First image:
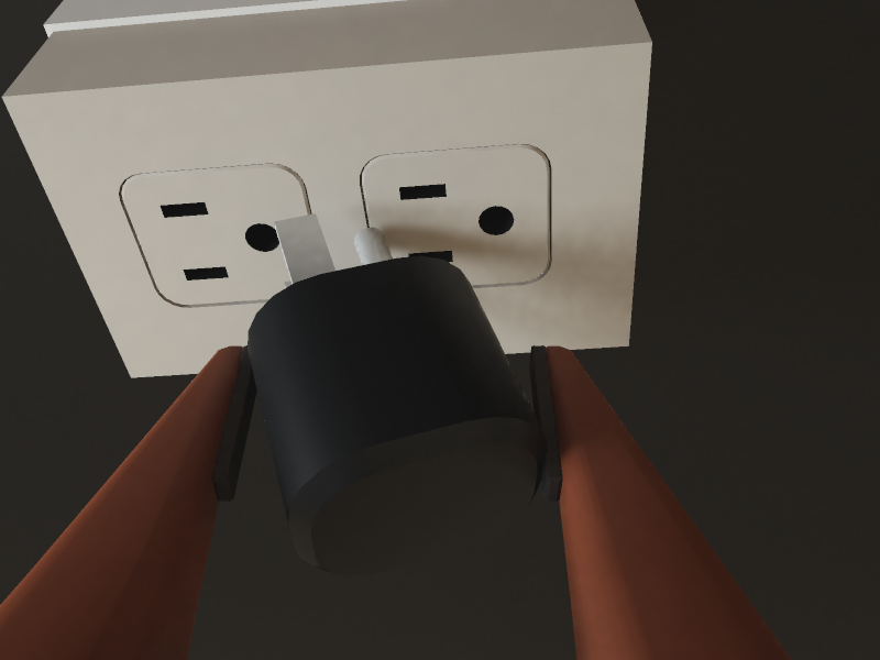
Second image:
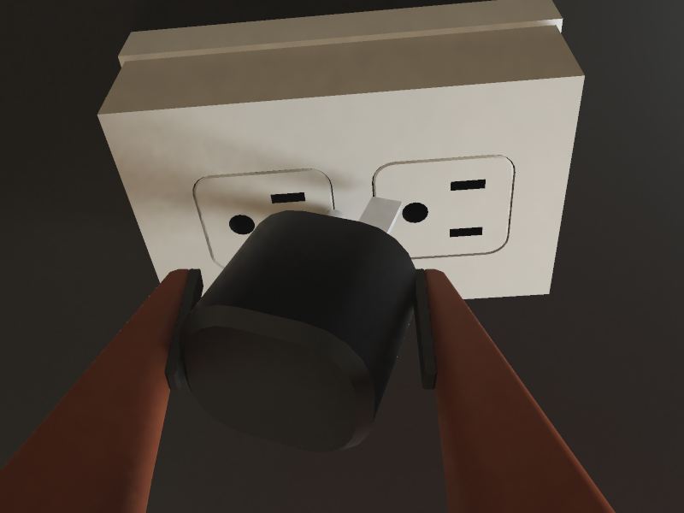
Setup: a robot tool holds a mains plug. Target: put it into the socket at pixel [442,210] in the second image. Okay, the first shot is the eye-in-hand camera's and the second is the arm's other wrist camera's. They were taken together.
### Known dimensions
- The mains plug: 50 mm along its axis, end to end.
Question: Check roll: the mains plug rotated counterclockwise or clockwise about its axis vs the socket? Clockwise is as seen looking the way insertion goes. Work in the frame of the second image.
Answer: Clockwise

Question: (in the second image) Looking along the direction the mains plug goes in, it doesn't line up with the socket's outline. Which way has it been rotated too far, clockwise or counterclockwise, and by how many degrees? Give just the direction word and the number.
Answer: clockwise 5.1

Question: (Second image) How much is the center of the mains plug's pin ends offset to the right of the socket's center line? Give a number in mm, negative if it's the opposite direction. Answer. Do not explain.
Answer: -17.2

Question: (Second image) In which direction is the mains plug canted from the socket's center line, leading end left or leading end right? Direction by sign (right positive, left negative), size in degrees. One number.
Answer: 17.0

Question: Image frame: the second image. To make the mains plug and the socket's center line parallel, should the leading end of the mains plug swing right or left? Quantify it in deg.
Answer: 17.0° left

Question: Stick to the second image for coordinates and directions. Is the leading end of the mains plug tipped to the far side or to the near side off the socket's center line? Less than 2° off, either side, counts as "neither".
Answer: Far side
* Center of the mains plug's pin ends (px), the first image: (331, 244)
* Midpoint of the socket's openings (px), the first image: (226, 240)
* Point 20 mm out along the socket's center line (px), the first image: (201, 322)
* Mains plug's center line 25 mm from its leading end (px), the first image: (372, 360)
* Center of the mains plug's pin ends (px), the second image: (362, 222)
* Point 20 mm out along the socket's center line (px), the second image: (454, 275)
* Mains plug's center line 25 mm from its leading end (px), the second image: (323, 293)
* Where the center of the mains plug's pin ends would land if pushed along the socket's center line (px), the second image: (362, 215)
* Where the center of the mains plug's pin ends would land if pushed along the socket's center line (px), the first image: (333, 234)

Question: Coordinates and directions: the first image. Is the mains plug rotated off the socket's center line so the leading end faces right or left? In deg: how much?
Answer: 19.0° left
